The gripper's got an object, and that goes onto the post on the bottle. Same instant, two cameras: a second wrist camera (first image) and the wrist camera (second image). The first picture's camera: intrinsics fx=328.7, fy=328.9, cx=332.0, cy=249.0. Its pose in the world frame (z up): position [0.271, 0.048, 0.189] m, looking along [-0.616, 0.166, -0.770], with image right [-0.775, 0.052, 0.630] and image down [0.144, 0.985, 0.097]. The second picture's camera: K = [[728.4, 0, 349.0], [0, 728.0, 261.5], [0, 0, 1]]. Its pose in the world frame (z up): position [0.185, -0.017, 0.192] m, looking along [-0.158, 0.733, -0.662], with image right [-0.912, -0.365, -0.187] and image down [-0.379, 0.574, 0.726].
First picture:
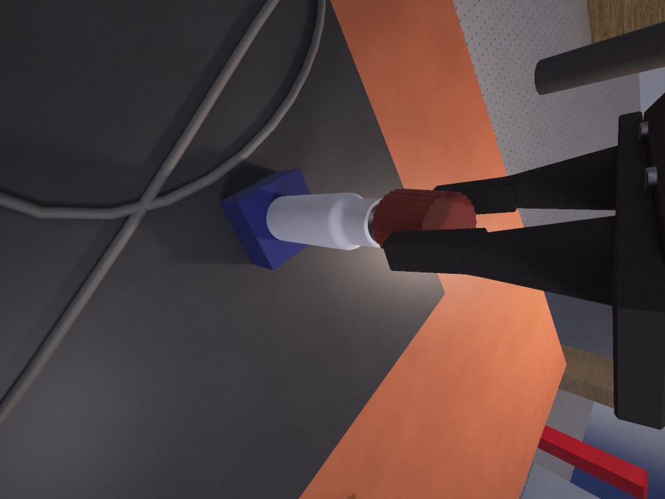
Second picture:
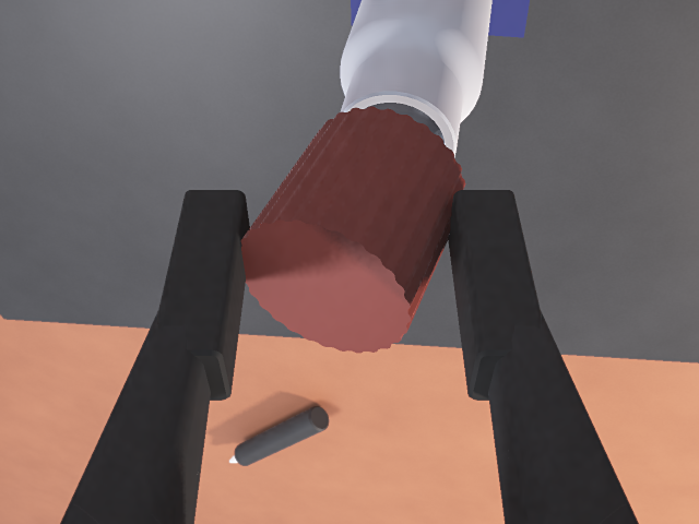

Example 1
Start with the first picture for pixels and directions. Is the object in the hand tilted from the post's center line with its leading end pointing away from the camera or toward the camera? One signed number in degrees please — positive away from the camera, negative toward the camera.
+10
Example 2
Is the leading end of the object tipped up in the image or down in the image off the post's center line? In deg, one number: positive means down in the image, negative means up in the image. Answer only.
-6
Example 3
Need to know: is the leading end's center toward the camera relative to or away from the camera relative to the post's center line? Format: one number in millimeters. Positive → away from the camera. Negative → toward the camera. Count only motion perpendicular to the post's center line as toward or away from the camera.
-0.4
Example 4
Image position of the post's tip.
(382, 223)
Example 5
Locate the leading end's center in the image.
(399, 221)
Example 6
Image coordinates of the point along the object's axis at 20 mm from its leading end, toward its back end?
(435, 228)
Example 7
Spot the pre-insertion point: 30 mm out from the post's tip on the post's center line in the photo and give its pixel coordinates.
(443, 226)
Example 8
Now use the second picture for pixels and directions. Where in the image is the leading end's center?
(386, 176)
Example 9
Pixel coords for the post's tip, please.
(394, 144)
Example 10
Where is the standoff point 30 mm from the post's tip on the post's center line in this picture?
(364, 271)
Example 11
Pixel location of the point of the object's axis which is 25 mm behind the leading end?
(326, 282)
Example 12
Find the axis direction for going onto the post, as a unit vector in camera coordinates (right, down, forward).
[0.19, -0.73, 0.66]
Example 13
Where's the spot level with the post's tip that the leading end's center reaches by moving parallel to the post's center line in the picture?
(395, 140)
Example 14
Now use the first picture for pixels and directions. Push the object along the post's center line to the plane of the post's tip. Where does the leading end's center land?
(381, 220)
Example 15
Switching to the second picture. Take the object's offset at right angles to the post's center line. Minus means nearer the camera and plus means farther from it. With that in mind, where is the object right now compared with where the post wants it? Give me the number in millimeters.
-1.0 mm
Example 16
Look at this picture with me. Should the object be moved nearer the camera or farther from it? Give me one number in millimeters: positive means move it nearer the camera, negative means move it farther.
-1.0 mm
